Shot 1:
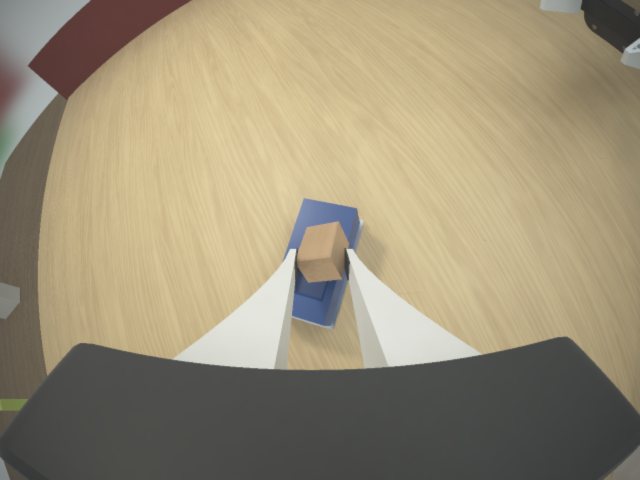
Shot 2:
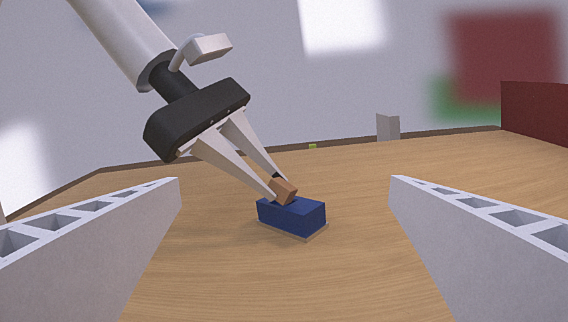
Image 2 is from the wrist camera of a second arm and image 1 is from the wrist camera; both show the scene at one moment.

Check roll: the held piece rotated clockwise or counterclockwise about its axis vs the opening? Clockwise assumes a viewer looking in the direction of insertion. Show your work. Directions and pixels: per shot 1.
Across its leading end, its midline runs from (315, 265) to (344, 261)
Matched to the opening, that would run from (316, 262) to (343, 264)
So it's rolled about 14° counterclockwise
=> Counterclockwise

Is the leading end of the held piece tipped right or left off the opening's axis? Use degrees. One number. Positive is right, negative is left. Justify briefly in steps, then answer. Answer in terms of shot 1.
Leading end at (329, 263)
20 mm back along its center line: (317, 241)
If it were straight, that would be at (323, 255)
The difference has a component of 7.2 px left
At about 1.7 px/mm, that's 7.2 / 1.7 = 4.2 mm
Its back end leans asin(4.2 / 20) = 12° that way, so its leading end points right
=> 12

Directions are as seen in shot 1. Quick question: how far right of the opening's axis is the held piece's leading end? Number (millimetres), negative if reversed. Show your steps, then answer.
Leading end at (329, 263), opening at (311, 272)
Gap along the axis ≈ 11.0 mm
Pushed straight in, it lands at (332, 267)
Its miss has a component of 21.6 px right
Scale that way ≈ 1.46 px/mm
Offset = 21.6 / 1.46 = 14.8 mm
=> 14.8

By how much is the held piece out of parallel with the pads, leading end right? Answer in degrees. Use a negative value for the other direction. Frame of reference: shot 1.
23

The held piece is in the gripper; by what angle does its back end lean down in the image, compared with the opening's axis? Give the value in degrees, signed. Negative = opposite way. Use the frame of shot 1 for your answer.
-30

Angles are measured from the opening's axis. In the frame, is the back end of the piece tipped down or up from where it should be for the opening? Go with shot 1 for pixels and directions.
up

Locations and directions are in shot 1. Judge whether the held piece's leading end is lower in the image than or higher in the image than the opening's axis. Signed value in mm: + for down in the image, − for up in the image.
-3.0

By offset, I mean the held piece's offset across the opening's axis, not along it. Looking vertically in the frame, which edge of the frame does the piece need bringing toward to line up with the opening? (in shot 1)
The bottom edge
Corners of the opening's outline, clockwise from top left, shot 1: (302, 247), (333, 255), (320, 298), (289, 289)
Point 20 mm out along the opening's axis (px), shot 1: (303, 266)
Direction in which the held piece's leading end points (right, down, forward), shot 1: [0.40, 0.71, 0.58]
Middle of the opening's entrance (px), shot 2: (282, 201)
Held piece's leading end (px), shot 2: (277, 197)
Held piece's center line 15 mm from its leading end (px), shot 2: (282, 187)
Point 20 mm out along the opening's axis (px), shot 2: (280, 186)
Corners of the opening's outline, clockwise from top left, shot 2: (267, 201), (280, 195), (296, 200), (284, 206)
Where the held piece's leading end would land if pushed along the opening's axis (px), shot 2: (278, 205)

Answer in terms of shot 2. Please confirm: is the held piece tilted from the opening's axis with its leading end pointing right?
No

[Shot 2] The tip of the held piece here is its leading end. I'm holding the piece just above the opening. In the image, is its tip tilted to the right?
No
